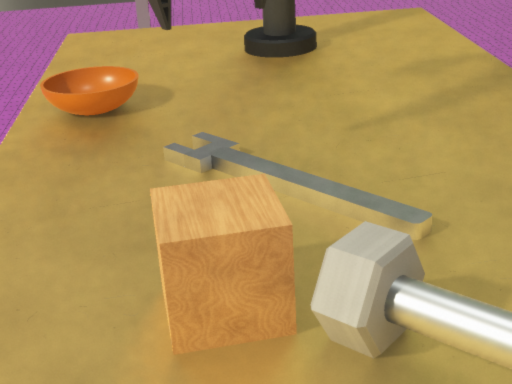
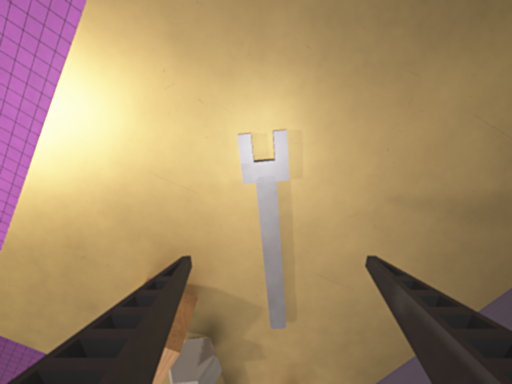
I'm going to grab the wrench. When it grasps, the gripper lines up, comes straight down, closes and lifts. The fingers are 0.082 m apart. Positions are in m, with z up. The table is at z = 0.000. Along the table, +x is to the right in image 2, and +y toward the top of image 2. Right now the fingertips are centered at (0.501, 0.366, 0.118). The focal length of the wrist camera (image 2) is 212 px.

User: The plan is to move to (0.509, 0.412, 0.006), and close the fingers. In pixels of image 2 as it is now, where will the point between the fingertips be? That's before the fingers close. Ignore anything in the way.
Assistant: (277, 137)

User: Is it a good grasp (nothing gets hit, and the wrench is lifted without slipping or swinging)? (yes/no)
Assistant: no
